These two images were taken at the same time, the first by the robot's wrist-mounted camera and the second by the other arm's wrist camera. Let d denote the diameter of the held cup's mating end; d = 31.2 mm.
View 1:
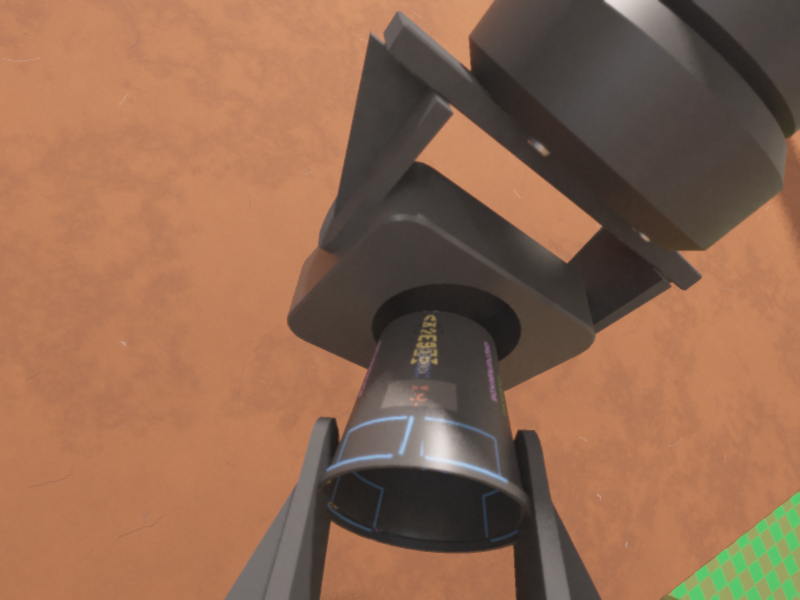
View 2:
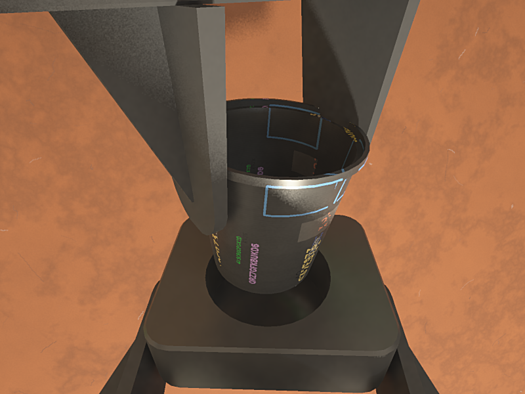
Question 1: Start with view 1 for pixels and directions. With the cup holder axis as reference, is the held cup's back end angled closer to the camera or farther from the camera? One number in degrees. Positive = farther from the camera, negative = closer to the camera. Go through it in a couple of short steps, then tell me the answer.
If it were straight, the held cup would be seen about 55° from end-on
It's seen about 52° from end-on
Its back end leans 55 - 52 = 3° closer to the camera, so its leading end points farther from the camera
=> -3

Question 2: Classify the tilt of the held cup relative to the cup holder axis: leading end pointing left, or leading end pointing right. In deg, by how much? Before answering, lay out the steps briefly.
Leading end at (436, 350)
30 mm back along its center line: (426, 456)
If it were straight, that would be at (432, 460)
The difference has a component of 6.0 px left
At about 4.45 px/mm, that's 6.0 / 4.45 = 1.3 mm
Its back end leans asin(1.3 / 30) = 2° that way, so its leading end points right
=> 2° right

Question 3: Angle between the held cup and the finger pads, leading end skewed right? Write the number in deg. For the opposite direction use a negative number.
3

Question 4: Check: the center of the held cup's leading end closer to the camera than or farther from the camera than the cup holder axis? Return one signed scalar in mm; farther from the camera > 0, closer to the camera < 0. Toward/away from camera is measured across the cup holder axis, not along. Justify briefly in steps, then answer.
View 1: leading end at (436, 350), cup holder at (445, 333)
View 2: leading end at (263, 253), cup holder at (267, 270)
Let g be the gap along the axis, d the offset away from view 1's camera, and s the offset to the right in view 1
s ≈ -2.1 mm
In view 1 it looks 4.6 mm out along the axis: 0.8 g + 0.6 d + 0.01 s = 4.6
In view 2 it looks -1.5 mm across the axis (right is positive): -0.62 d - 0.78 s = -1.5
Solving: g = 2.0 mm, d = 5.1 mm
=> 5.1

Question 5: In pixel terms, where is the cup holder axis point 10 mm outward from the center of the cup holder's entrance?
(444, 366)

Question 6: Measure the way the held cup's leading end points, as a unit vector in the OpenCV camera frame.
[0.13, -0.71, 0.69]

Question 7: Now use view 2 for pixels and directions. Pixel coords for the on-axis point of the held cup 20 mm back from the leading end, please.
(267, 204)

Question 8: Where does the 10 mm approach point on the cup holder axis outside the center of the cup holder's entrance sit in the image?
(267, 246)

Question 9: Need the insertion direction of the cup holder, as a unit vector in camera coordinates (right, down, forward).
[0.01, 0.82, 0.57]

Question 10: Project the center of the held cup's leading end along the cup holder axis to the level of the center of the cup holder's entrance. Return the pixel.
(263, 257)

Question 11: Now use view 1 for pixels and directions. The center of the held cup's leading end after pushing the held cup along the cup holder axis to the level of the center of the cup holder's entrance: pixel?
(436, 345)
